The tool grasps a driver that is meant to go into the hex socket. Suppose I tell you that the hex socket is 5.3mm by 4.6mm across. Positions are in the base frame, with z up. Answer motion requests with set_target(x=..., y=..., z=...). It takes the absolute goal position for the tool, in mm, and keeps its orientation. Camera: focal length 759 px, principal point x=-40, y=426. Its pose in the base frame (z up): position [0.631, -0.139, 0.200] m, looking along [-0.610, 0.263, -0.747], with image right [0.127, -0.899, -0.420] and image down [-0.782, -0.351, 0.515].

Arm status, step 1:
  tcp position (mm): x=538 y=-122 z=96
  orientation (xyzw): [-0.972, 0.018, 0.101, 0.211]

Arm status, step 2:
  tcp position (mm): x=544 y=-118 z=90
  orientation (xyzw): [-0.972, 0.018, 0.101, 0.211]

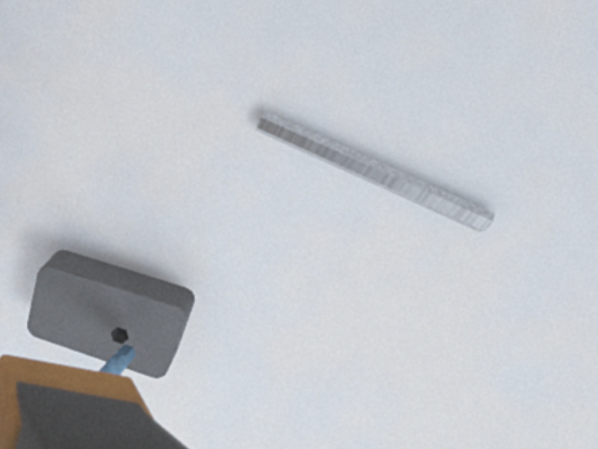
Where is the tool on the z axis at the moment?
90
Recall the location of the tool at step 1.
x=538 y=-122 z=96
